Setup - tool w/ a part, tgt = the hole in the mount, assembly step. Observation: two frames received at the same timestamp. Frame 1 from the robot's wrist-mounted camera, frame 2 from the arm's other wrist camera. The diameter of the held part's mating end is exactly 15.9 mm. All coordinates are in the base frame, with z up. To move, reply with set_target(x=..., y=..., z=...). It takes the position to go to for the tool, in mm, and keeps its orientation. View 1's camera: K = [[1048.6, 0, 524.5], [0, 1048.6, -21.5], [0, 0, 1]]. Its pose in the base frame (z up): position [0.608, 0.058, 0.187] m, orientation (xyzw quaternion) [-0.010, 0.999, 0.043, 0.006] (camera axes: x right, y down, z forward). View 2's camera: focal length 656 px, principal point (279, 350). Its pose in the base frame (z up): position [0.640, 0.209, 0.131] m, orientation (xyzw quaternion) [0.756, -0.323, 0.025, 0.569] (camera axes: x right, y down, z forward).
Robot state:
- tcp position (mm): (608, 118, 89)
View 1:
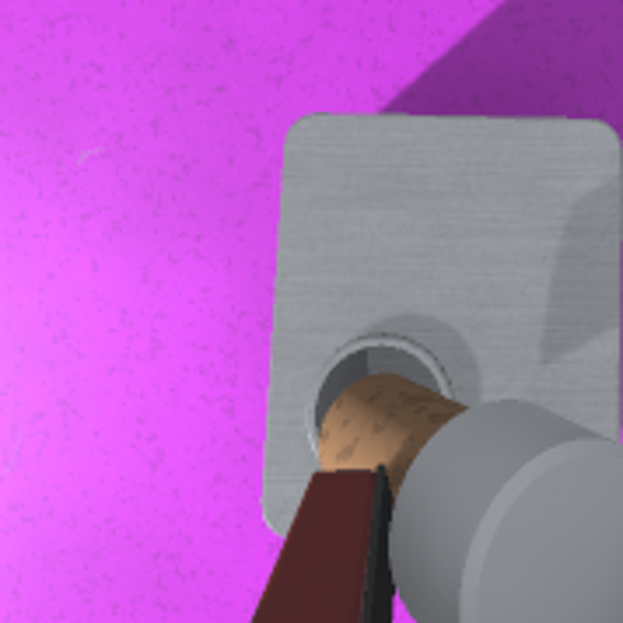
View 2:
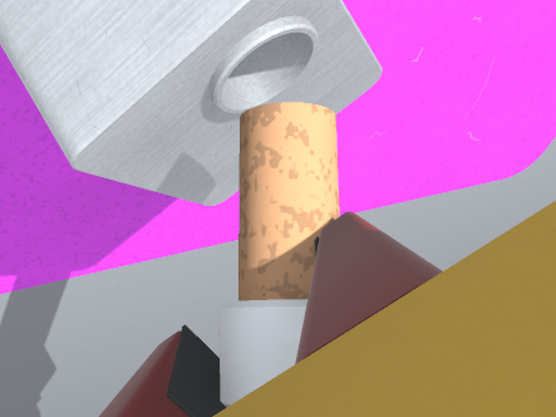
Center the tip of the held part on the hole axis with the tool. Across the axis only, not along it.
set_target(x=609, y=117, z=89)
